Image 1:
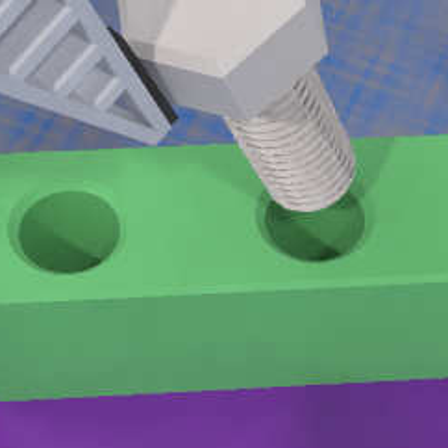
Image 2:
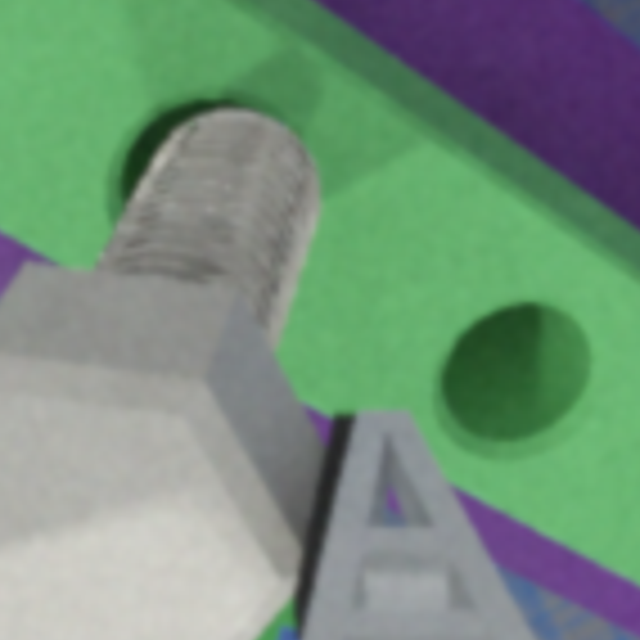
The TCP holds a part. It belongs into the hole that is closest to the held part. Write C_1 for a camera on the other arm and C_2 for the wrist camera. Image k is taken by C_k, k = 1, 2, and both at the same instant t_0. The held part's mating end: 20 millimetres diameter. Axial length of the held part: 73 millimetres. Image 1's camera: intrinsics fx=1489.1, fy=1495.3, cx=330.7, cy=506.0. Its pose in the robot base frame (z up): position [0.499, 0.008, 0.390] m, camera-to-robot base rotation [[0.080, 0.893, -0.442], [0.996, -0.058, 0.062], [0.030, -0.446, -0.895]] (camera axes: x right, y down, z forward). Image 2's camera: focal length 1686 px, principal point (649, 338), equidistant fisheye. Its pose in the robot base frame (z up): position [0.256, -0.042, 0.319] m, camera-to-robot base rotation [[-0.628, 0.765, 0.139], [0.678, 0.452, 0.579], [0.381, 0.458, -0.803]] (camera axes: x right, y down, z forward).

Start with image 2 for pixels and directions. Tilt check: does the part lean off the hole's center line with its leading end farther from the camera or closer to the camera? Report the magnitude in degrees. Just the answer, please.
farther, 7°
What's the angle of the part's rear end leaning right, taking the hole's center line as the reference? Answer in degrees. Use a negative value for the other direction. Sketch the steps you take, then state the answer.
Leading end at (238, 187)
50 mm back along its center line: (142, 406)
If it were straight, that would be at (336, 402)
The difference has a component of 178.7 px left
At about 11.22 px/mm, that's 178.7 / 11.22 = 15.9 mm
Its rear end leans asin(15.9 / 50) = 19° that way, so its leading end points right
=> -19
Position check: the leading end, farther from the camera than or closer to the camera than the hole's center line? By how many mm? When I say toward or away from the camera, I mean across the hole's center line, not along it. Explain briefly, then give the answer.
Image 2: leading end at (238, 187), hole at (209, 188)
Image 1: leading end at (311, 170), hole at (315, 214)
Let g be the gap along the axis, d the offset away from image 2's camera, and s the offset to the right in image 2
s ≈ 3.2 mm
In image 2 it looks 1.1 mm out along the axis: 0.41 g + 0.91 d - 0.02 s = 1.1
In image 1 it looks 8.9 mm out along the axis: 0.61 g - 0.36 d + 0.71 s = 8.9
Solving: g = 9.2 mm, d = -2.9 mm
=> closer, 2.9 mm
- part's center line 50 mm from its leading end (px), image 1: (243, 46)
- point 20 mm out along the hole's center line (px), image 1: (317, 152)
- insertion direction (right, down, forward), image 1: [-0.03, 0.45, 0.89]
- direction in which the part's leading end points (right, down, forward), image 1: [0.23, 0.22, 0.95]
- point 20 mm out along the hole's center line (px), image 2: (238, 258)
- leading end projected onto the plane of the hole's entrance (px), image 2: (225, 157)
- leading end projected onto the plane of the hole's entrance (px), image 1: (310, 198)
